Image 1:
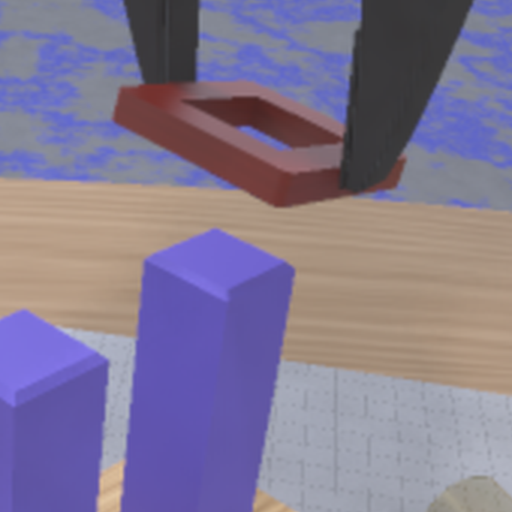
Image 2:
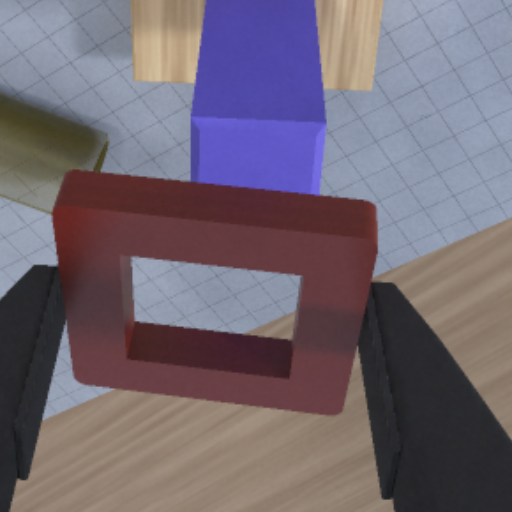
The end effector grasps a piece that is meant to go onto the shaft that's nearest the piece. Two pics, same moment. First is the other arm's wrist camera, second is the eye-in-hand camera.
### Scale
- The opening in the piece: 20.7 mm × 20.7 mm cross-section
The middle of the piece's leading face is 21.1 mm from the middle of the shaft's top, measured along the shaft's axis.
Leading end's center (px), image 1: (257, 153)
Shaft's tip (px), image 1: (221, 257)
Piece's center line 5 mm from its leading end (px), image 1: (266, 125)
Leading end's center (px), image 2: (214, 281)
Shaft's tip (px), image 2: (255, 179)
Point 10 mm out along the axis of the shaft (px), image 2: (254, 225)
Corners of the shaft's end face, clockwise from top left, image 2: (199, 130), (316, 135), (307, 225), (198, 220)
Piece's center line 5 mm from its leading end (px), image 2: (209, 315)
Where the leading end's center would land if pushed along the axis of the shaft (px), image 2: (222, 177)
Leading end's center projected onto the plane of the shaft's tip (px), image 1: (242, 267)
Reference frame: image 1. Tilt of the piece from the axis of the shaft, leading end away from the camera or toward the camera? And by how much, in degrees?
Toward, 5°
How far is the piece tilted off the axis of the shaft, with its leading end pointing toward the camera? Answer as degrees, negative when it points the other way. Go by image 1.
5
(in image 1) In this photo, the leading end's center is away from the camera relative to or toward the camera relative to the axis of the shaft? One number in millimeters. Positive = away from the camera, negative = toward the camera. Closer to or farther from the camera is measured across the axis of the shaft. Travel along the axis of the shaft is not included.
-2.9
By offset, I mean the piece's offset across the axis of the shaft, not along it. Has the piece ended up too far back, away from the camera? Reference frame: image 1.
No
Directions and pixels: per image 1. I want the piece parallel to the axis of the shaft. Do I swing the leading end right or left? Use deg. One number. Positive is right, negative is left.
8
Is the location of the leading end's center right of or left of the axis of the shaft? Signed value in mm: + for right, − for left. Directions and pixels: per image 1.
3.8
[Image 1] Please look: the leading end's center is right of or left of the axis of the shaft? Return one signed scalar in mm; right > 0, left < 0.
3.8
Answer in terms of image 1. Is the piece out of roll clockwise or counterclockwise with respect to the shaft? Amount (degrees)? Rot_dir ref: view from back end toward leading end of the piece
Clockwise, 1°
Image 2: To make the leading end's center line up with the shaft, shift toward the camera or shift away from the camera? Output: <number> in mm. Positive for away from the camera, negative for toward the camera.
0.1
